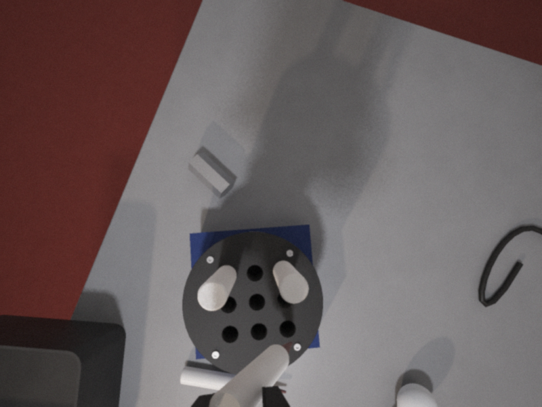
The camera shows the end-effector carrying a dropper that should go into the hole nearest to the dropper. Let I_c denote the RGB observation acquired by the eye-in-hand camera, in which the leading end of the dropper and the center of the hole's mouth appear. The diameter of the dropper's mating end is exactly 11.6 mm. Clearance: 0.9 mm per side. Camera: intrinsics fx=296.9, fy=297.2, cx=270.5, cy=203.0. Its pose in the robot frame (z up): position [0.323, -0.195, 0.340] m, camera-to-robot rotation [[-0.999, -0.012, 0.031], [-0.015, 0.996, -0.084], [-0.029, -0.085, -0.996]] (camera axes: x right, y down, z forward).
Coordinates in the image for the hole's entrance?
(287, 329)

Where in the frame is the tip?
(290, 343)

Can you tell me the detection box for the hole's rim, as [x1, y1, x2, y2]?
[279, 320, 295, 337]

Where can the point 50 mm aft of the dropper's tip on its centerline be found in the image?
(271, 364)

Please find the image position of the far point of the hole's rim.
(290, 337)

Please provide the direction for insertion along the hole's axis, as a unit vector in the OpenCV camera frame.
[-0.04, 0.09, 0.99]

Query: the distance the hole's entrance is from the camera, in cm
26.0 cm

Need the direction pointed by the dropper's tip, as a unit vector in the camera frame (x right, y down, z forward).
[0.30, 0.19, 0.93]

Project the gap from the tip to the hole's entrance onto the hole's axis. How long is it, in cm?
1.09 cm

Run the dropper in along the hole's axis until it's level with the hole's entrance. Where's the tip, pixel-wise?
(289, 338)

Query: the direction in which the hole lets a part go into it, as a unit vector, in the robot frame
[0.07, 0.01, -1.00]

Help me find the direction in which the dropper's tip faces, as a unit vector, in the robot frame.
[-0.28, 0.10, -0.96]

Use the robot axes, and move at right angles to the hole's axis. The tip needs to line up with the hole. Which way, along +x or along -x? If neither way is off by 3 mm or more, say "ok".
ok

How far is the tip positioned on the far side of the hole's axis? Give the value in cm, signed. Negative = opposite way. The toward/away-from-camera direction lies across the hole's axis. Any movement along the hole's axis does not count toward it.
0.72

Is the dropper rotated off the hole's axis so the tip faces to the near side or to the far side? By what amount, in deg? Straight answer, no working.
Far side, 12°

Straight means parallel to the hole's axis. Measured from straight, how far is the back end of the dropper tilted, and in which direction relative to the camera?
12°, toward the camera

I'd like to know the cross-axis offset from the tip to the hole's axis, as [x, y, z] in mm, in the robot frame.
[1.5, -7.0, 0.1]

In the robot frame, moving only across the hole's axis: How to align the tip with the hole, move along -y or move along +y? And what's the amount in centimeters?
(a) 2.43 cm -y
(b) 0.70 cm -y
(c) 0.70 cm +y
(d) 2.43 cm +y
b

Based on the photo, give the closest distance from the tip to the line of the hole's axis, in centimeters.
0.72 cm
